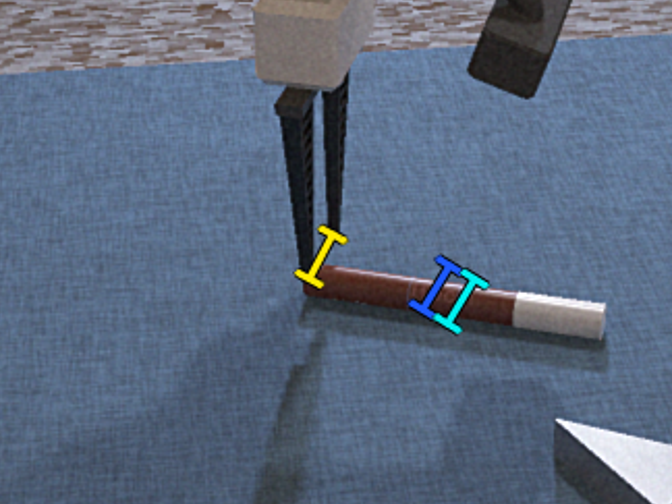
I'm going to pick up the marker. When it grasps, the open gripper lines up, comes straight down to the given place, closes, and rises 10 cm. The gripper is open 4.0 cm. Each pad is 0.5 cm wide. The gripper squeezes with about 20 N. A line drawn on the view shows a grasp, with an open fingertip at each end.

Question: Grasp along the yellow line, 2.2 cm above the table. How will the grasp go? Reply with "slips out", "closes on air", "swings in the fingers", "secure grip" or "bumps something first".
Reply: closes on air
